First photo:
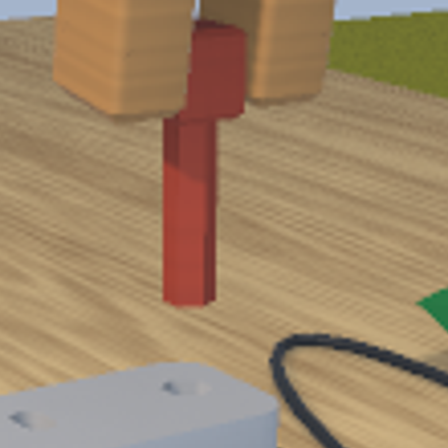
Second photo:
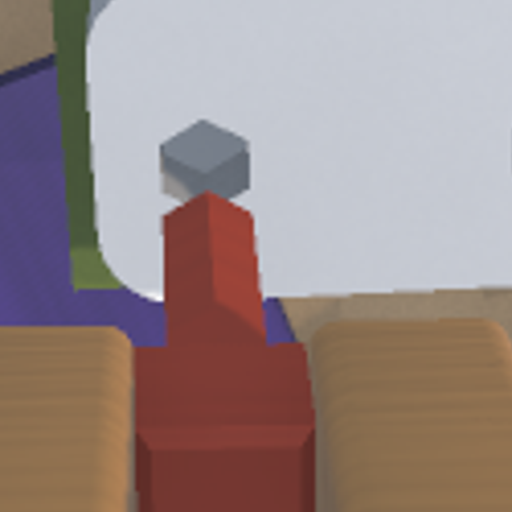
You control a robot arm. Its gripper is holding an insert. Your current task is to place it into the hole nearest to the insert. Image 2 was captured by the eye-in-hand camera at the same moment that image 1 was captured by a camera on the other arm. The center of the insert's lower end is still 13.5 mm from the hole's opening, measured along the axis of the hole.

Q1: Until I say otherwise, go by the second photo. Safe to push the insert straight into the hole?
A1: Yes. It's lined up and straight, so guide it straight in.
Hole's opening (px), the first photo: (186, 387)
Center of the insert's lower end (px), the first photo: (188, 300)
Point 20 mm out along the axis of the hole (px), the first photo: (190, 258)
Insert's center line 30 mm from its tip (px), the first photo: (191, 92)
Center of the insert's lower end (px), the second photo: (207, 237)
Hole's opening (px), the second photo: (204, 166)
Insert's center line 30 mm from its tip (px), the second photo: (221, 438)
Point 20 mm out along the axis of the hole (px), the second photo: (210, 272)
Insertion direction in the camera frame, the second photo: [0.01, -0.42, 0.91]
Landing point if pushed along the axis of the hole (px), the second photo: (204, 168)
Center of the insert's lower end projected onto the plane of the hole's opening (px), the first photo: (186, 387)
